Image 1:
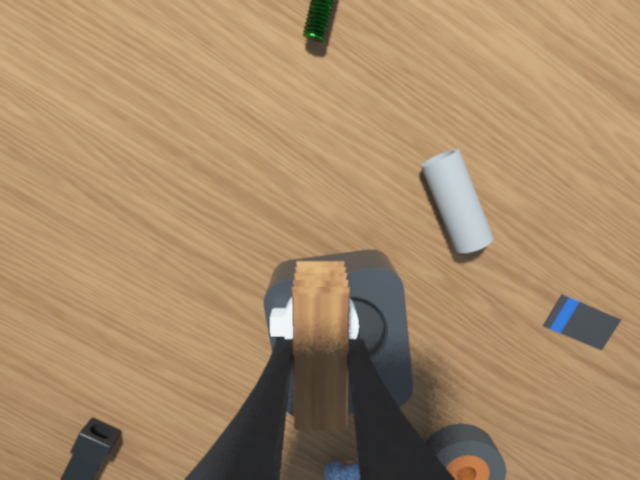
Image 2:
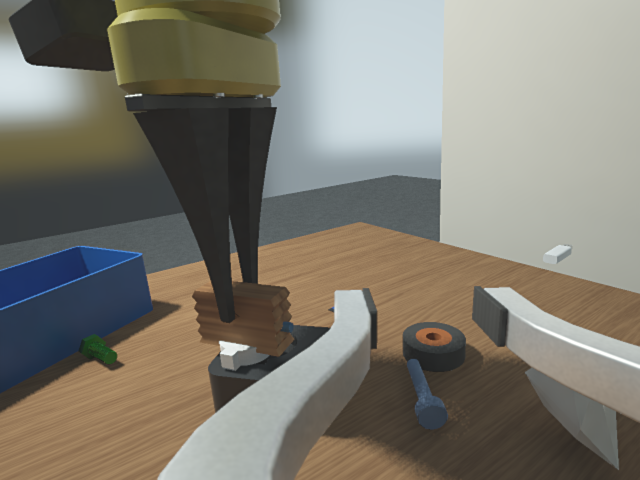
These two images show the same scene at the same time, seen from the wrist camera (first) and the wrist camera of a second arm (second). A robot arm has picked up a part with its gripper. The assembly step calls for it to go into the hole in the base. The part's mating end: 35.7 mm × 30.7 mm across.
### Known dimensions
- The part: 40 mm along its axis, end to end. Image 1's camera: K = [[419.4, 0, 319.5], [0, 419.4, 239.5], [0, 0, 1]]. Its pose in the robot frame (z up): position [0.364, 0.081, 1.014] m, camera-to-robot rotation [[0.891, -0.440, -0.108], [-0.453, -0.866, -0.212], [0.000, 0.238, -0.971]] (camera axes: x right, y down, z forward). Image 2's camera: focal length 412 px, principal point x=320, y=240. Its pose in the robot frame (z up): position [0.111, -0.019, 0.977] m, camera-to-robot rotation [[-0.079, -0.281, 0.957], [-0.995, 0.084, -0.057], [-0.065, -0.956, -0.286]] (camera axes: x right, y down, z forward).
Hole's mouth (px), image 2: x=270, y=343
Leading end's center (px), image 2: x=248, y=351
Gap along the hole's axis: 0.9 mm
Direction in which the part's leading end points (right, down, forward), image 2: [0.06, 0.96, 0.29]
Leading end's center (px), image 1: x=320, y=316
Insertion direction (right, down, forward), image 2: [0.06, 0.96, 0.29]
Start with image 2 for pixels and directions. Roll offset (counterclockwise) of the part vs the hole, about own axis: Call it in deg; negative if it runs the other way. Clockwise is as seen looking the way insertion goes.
-7.9
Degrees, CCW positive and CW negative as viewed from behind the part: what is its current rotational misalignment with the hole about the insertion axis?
-7.9°
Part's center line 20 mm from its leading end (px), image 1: x=320, y=338
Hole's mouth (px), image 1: x=349, y=332
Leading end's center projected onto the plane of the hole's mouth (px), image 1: x=320, y=315
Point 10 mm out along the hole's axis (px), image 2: x=268, y=329
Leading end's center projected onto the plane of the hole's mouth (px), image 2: x=248, y=352
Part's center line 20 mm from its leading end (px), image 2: x=244, y=321
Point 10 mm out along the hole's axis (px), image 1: x=351, y=343
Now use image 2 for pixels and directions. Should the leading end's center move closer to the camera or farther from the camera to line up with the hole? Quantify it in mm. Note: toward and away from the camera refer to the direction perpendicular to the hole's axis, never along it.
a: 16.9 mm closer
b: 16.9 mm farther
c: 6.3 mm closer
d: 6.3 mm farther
d
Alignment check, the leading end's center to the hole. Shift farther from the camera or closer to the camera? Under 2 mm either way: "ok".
Farther
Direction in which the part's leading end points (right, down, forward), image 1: [0.00, -0.24, 0.97]
